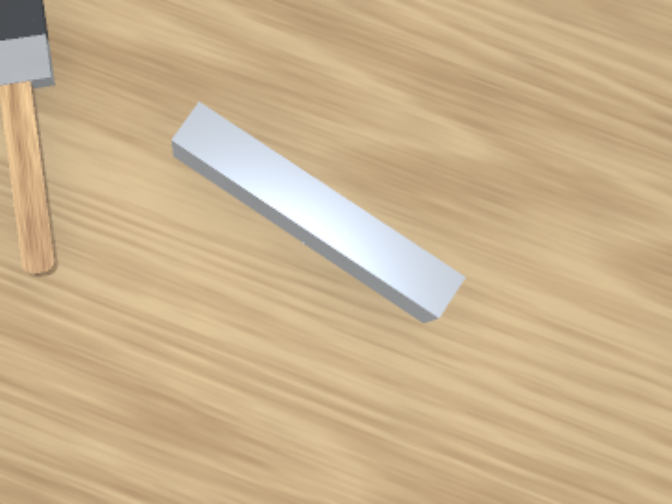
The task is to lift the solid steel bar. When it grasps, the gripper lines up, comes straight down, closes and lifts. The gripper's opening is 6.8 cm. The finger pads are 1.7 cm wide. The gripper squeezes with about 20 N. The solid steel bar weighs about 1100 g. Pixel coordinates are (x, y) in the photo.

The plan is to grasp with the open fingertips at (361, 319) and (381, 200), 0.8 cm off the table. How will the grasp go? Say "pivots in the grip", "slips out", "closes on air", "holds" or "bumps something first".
pivots in the grip
